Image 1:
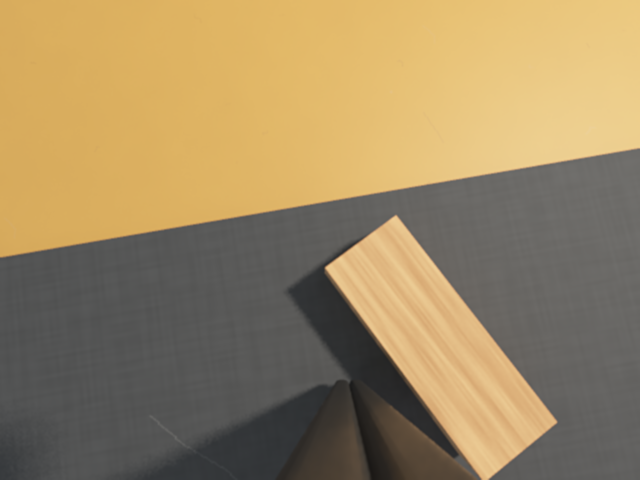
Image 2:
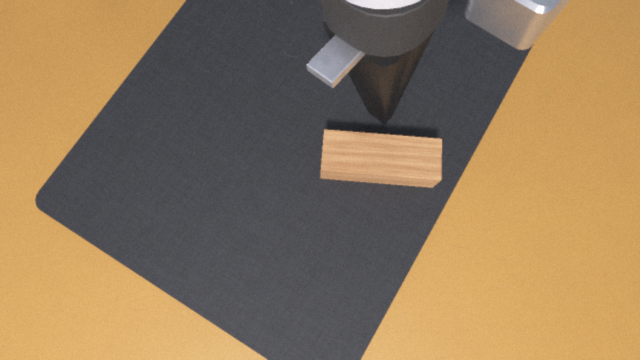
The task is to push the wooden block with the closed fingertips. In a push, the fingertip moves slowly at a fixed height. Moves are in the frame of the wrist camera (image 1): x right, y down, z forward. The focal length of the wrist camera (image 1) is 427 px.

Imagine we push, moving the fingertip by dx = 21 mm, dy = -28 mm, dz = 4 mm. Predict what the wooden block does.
It slides, and turns clockwise by about 25° (seen from above).

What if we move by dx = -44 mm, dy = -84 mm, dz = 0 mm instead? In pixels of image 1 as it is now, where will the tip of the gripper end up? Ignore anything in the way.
(226, 170)
